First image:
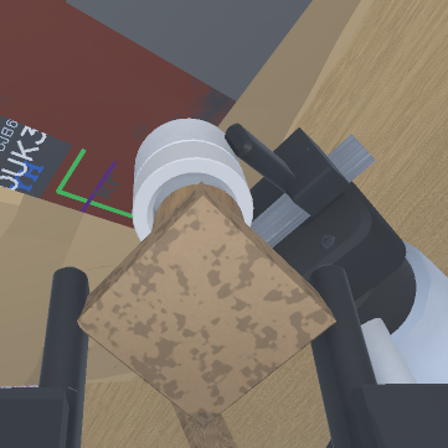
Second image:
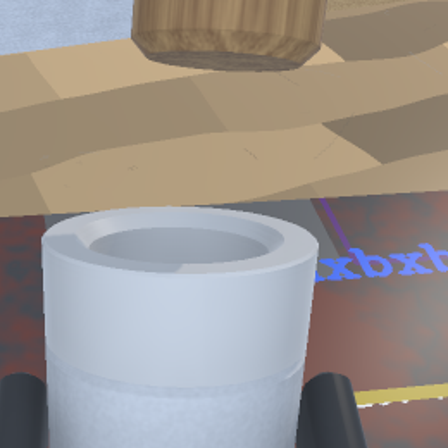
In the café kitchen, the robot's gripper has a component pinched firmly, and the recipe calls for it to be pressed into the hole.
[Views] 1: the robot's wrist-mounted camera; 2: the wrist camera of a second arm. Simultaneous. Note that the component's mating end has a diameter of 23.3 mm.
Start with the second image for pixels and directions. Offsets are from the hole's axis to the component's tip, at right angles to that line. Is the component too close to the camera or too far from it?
Too far
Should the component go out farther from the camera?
No
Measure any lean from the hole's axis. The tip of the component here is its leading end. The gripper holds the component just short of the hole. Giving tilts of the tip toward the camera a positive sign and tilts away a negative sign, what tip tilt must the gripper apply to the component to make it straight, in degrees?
-9°
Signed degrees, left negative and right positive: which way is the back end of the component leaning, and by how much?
+3°
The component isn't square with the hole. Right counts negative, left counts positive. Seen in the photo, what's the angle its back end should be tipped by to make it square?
3°
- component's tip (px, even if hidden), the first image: [198, 226]
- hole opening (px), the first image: [192, 215]
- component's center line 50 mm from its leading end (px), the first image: [202, 316]
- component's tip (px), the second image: [222, 62]
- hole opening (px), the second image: [178, 234]
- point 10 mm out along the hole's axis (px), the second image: [181, 155]
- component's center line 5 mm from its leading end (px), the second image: [227, 17]
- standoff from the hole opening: 20.5 mm
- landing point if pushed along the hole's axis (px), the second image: [213, 225]
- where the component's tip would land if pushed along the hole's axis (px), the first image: [193, 193]
